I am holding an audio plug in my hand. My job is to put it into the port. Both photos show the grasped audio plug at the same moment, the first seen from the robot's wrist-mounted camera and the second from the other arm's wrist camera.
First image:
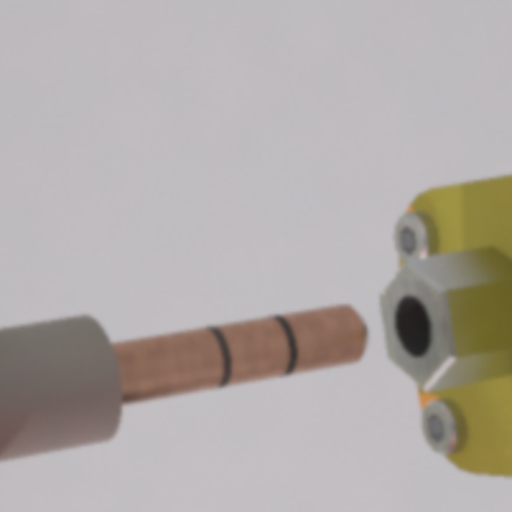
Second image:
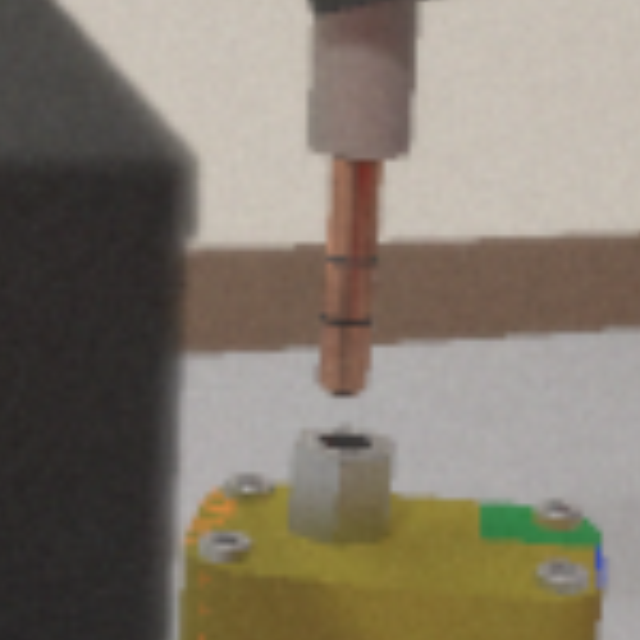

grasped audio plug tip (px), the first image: (356, 332)
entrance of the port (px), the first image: (413, 326)
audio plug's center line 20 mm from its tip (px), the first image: (185, 362)
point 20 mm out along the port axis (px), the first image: (246, 355)
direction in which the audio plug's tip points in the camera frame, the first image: [0.92, -0.14, 0.36]
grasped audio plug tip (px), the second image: (342, 391)
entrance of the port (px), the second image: (345, 442)
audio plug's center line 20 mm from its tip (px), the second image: (353, 232)
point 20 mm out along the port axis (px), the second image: (356, 285)
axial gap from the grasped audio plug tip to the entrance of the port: 6 mm
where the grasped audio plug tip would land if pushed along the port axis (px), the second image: (338, 440)
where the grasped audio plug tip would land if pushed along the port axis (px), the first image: (408, 323)

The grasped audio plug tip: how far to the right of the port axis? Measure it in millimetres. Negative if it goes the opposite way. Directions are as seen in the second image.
-1

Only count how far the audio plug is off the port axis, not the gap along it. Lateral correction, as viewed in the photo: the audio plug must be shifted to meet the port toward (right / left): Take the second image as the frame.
Right

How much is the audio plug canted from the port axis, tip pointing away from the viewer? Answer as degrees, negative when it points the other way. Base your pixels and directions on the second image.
0

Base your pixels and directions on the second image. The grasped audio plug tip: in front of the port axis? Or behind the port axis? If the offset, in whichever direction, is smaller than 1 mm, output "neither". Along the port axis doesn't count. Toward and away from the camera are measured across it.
neither

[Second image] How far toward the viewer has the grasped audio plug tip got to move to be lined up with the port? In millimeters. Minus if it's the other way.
0
